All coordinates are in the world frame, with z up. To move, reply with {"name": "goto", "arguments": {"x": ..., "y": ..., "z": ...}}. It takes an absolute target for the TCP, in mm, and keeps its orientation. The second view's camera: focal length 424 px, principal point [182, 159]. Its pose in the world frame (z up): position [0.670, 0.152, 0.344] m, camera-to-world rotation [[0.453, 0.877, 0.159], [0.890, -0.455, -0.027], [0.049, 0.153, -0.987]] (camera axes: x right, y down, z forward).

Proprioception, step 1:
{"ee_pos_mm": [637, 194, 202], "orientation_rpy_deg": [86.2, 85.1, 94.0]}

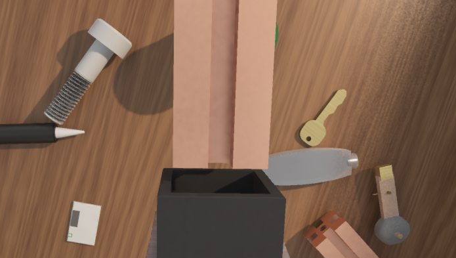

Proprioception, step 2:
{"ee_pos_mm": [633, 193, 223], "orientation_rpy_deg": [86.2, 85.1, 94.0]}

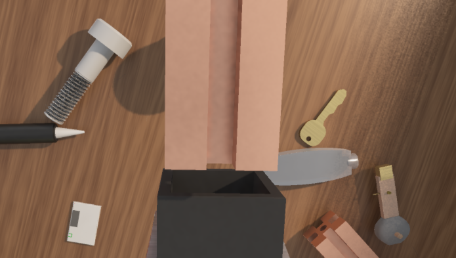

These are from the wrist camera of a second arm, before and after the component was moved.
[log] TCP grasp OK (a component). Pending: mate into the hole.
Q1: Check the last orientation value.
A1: [86.2, 85.1, 94.0]
